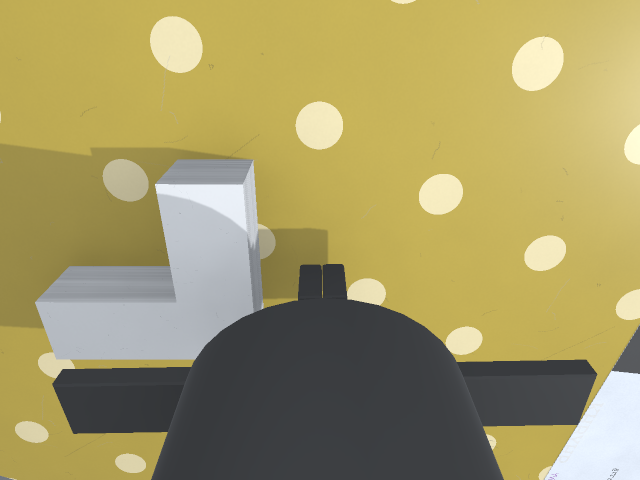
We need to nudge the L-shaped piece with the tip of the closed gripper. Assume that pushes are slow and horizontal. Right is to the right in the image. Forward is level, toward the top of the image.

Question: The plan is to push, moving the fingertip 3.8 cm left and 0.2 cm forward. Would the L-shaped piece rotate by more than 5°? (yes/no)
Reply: no
